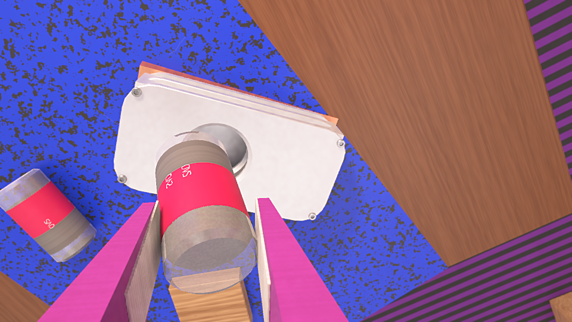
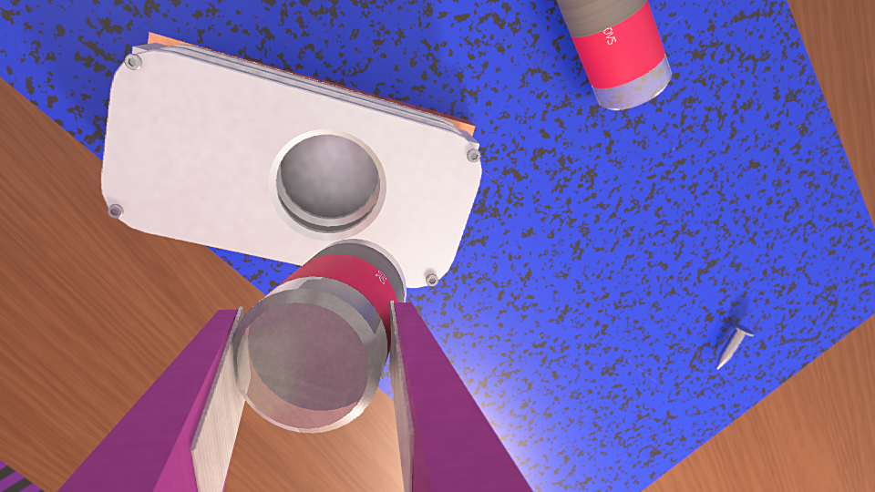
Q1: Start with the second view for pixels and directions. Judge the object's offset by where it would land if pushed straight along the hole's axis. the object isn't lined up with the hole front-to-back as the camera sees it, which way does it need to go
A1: forward, toward the camera

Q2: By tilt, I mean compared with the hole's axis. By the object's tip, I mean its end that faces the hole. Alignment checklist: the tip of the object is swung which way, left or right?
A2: right

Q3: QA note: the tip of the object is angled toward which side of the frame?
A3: Right

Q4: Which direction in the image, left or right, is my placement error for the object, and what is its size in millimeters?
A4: Right, 8.9 mm

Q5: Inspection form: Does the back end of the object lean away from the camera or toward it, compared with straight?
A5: The back end leans 11.3° toward the camera.

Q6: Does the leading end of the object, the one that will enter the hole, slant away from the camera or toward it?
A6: away

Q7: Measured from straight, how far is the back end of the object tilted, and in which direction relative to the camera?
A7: 11.3°, toward the camera
